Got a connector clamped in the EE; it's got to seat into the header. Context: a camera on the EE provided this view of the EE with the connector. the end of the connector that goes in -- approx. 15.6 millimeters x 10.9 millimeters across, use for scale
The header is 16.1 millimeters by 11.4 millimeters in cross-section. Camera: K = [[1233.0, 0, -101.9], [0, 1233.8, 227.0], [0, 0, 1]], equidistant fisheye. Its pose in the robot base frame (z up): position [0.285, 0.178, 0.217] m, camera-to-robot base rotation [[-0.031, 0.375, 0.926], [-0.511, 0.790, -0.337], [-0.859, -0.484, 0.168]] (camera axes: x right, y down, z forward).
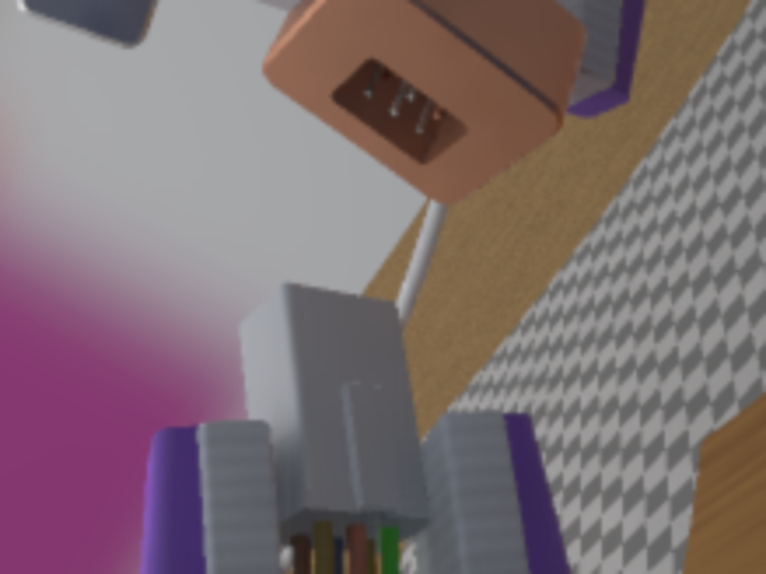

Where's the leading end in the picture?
[318, 313]
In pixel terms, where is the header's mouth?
[398, 113]
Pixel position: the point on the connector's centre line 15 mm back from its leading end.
[334, 437]
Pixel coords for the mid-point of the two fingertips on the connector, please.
[340, 444]
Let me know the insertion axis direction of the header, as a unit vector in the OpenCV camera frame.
[0.52, -0.75, 0.42]
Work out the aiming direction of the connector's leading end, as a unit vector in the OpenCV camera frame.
[0.04, -0.84, 0.54]
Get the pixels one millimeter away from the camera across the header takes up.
5.1
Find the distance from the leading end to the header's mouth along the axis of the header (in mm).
32.4
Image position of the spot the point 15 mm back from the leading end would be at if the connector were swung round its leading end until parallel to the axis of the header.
[266, 423]
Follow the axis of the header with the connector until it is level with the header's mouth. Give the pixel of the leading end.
[405, 111]
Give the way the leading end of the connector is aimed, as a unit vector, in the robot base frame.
[0.18, -0.87, 0.46]
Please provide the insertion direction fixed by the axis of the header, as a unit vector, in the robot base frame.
[0.09, -1.00, -0.02]
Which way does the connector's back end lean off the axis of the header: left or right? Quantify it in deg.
29.1° right
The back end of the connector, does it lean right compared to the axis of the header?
yes
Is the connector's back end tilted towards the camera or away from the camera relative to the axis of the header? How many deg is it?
1.3° towards
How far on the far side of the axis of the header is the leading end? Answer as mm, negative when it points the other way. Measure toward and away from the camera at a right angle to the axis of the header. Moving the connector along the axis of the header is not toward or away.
-0.8
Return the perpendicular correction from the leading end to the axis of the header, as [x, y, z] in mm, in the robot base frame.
[0.9, 0.1, 0.7]
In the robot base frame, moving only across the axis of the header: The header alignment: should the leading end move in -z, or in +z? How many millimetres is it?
0.7 mm +z
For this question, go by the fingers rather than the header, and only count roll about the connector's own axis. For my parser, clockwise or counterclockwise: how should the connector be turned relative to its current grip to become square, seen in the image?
counterclockwise
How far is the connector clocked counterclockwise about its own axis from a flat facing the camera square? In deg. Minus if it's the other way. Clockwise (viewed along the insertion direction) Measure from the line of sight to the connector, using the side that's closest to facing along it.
-35.6
